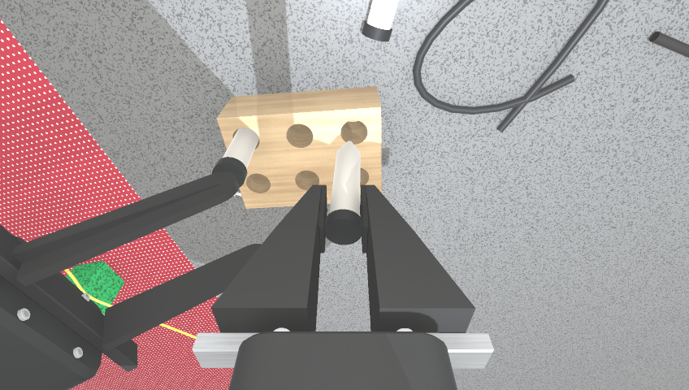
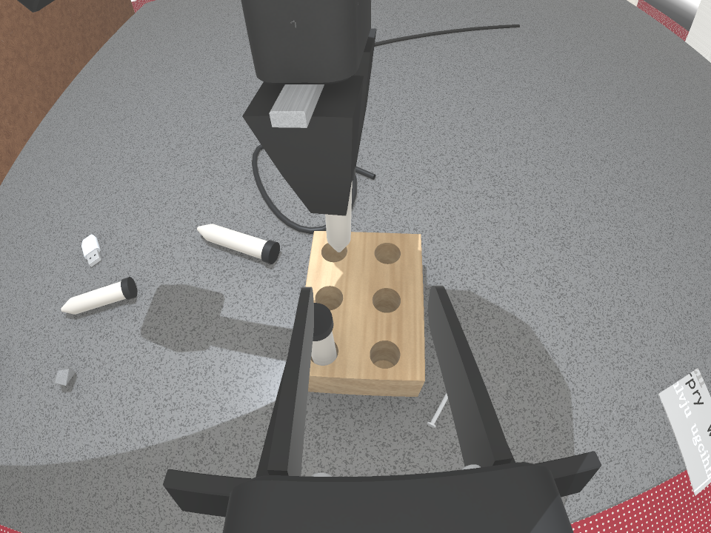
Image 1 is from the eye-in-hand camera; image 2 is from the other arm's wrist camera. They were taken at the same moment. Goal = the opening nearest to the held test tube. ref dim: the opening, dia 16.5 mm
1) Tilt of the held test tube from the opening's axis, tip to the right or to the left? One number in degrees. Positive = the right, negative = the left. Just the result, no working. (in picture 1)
+3
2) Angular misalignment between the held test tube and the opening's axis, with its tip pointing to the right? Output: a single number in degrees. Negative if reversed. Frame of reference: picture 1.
+3
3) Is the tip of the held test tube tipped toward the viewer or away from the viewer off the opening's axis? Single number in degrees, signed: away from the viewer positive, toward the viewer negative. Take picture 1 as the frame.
-3
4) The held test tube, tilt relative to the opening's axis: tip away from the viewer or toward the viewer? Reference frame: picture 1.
Toward
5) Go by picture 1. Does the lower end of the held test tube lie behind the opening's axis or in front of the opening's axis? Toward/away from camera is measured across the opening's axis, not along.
Behind
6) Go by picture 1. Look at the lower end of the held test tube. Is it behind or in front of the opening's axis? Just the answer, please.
Behind
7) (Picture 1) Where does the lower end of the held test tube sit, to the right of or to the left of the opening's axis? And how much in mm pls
Left, 3 mm
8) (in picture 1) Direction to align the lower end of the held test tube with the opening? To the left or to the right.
Right
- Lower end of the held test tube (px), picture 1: (349, 143)
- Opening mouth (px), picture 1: (354, 132)
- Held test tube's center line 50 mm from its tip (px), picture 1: (345, 198)
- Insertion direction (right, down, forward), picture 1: [0.00, -0.61, 0.79]
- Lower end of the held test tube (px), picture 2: (339, 249)
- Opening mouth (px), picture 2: (334, 251)
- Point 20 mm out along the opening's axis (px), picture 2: (331, 231)
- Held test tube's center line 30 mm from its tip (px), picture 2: (338, 220)
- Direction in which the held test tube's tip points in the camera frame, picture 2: [-0.02, 0.51, 0.86]
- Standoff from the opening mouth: 6 mm
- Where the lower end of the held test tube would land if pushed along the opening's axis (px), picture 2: (339, 255)
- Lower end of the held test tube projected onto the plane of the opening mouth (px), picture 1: (349, 138)
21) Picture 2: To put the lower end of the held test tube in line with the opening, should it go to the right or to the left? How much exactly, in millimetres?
Left, 3 mm
